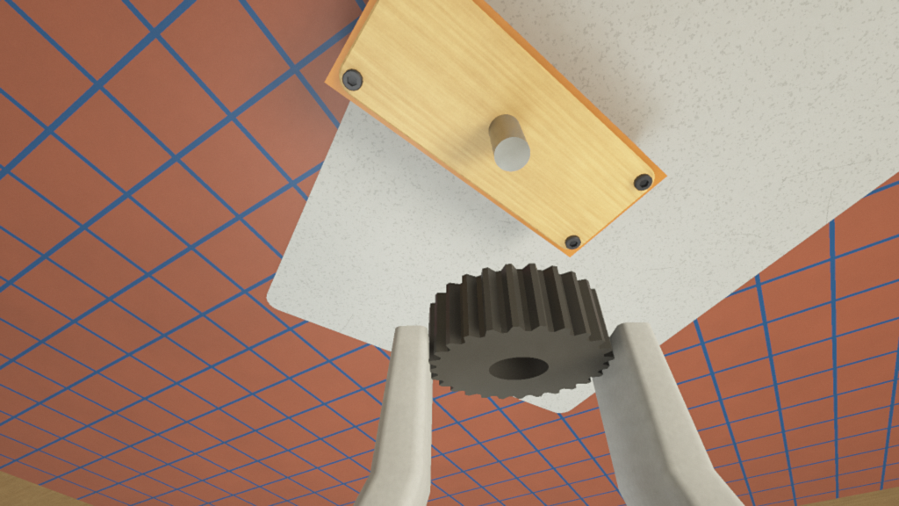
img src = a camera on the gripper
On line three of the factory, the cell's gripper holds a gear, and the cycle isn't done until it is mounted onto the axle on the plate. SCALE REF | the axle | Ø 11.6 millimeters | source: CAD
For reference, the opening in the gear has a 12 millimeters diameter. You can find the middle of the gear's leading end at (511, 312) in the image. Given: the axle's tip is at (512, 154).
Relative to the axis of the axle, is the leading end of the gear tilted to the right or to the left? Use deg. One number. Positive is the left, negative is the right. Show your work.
Leading end at (511, 312)
10 mm back along its center line: (516, 355)
If it were straight, that would be at (518, 348)
The difference has a component of 3.4 px to the left
At about 4.94 px/mm, that's 3.4 / 4.94 = 0.7 mm
Its back end leans asin(0.7 / 10) = 4° that way, so its leading end points to the right
Answer: -4

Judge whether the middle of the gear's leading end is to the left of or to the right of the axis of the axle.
left

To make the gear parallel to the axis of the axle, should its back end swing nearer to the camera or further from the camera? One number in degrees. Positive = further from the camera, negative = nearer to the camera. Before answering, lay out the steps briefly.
Leading end at (511, 312)
10 mm back along its center line: (516, 355)
If it were straight, that would be at (518, 348)
The difference has a component of 8.2 px further from the camera
At about 3.22 px/mm, that's 8.2 / 3.22 = 2.5 mm
Its back end leans asin(2.5 / 10) = 14° that way, so its leading end points nearer to the camera
Answer: -14

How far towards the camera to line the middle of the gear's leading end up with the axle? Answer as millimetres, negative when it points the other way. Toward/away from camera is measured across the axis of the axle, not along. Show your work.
Leading end at (511, 312), axle at (512, 154)
Gap along the axis ≈ 57.9 mm
Pushed straight on, it lands at (490, 190)
Its miss has a component of 28.6 px further from the camera
Scale that way ≈ 2.76 px/mm
Offset = 28.6 / 2.76 = 10.4 mm
Answer: 10.4
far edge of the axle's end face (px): (515, 170)
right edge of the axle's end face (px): (530, 149)
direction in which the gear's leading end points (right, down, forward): [-0.01, -0.79, 0.62]
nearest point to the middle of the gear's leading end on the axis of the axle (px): (548, 267)
